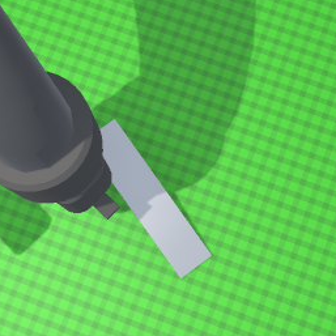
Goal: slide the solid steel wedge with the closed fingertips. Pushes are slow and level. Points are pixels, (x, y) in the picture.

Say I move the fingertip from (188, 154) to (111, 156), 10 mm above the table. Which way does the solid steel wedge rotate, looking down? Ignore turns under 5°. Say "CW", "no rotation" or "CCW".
CCW
